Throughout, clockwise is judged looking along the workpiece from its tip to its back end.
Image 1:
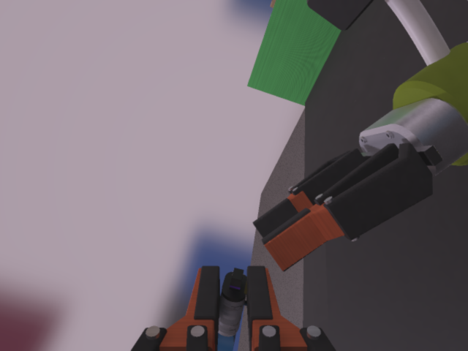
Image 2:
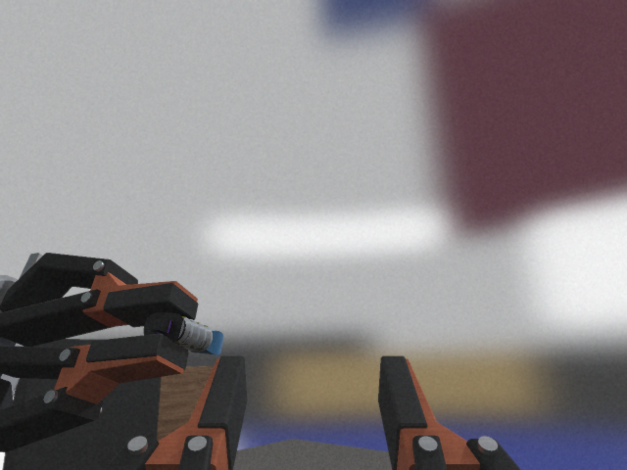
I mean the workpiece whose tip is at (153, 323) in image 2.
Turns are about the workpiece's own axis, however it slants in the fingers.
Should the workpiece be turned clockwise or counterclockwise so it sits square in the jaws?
Counterclockwise

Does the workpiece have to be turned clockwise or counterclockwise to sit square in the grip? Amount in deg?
9 degrees counterclockwise
